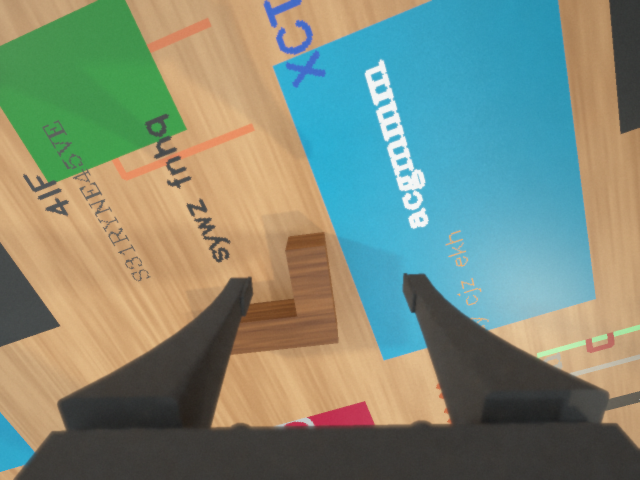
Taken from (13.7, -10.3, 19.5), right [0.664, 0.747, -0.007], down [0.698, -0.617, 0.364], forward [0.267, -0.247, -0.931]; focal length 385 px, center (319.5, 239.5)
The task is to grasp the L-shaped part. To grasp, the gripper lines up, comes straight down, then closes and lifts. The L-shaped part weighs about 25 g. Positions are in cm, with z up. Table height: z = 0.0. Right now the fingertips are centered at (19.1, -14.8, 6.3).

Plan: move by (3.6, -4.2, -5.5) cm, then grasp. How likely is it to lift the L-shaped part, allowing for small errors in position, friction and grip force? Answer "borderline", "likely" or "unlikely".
unlikely

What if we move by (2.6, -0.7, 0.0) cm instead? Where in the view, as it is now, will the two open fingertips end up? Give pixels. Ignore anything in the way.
(286, 337) and (428, 335)
